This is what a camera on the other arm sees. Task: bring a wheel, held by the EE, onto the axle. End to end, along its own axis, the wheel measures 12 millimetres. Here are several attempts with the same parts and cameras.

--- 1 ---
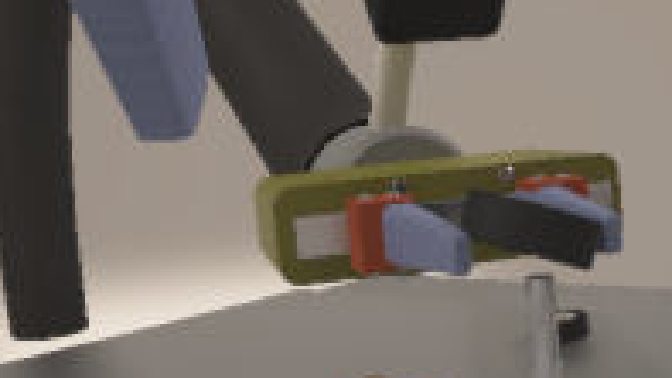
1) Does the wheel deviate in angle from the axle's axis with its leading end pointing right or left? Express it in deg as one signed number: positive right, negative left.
-20

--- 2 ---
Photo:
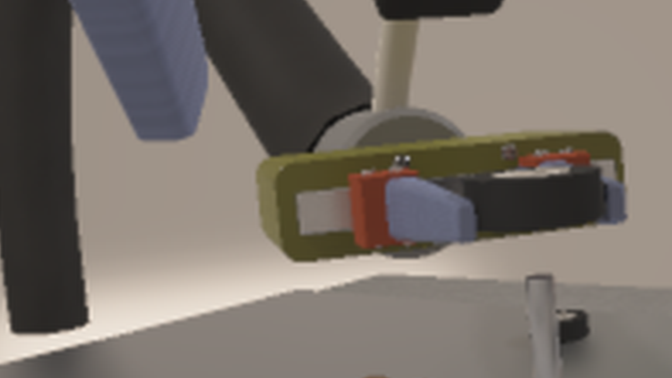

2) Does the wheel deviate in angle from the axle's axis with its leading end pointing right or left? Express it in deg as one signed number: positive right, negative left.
0

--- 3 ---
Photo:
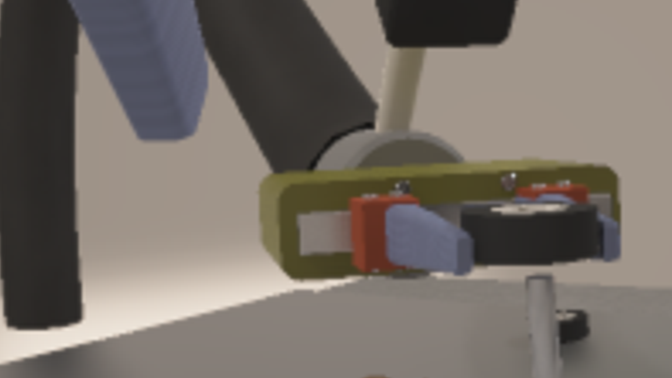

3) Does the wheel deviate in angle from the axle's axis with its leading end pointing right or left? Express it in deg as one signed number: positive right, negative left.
-3

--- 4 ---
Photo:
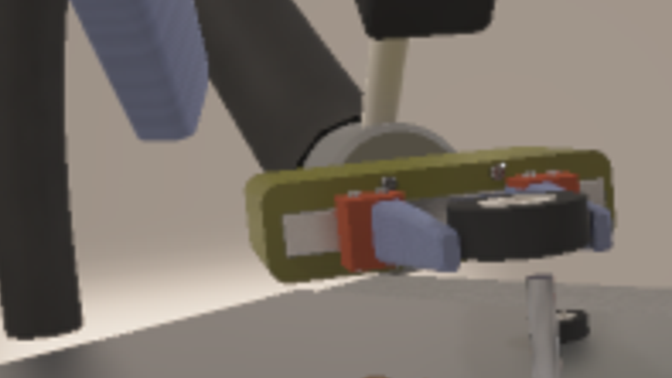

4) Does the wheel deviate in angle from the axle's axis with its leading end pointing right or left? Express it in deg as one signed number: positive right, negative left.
0
